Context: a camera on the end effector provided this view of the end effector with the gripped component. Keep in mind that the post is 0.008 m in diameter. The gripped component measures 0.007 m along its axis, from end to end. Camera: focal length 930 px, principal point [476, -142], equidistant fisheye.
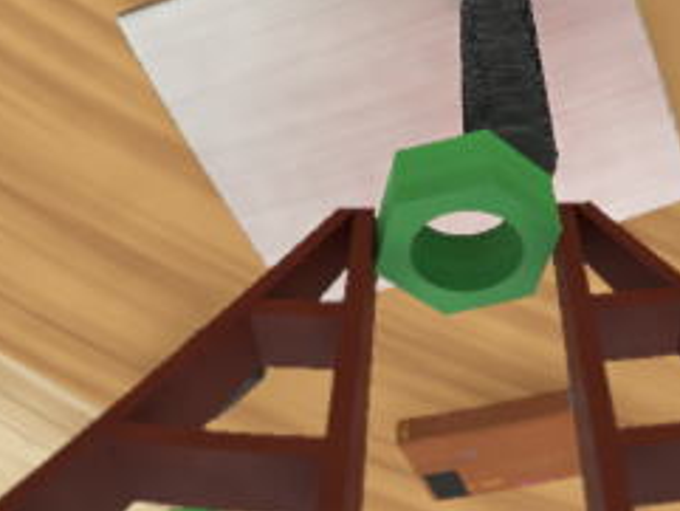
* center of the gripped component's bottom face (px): [463, 196]
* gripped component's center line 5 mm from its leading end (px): [465, 237]
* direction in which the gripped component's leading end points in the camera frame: [-0.05, -0.34, 0.94]
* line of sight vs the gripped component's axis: 41°
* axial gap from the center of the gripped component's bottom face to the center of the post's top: 0.21 cm
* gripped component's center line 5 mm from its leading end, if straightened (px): [464, 236]
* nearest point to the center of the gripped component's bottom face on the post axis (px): [513, 180]
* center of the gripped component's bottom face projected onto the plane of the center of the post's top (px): [462, 181]

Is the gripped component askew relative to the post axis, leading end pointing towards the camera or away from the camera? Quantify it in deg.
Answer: 2° towards

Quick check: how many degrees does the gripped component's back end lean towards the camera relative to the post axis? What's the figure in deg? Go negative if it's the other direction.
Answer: -2

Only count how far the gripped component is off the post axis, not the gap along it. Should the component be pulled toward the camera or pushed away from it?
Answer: pulled

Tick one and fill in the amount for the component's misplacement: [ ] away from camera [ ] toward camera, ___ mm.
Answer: Away from camera, 1.3 mm

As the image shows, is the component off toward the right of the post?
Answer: No

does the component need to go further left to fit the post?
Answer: no
